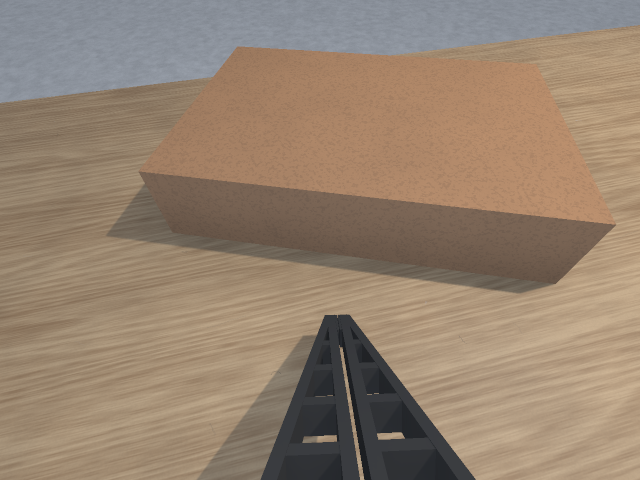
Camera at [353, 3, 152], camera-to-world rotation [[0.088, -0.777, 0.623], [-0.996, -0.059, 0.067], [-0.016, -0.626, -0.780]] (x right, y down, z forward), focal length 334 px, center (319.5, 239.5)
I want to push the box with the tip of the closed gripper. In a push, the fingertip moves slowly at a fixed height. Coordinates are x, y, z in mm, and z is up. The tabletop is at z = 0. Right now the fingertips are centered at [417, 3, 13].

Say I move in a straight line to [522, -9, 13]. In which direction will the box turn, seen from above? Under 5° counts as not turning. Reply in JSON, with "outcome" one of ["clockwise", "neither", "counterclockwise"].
{"outcome": "neither"}

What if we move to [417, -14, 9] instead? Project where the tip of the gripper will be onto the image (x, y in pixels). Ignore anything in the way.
[376, 330]

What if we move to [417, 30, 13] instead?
[277, 318]

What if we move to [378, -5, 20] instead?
[355, 420]

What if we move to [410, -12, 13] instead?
[372, 341]
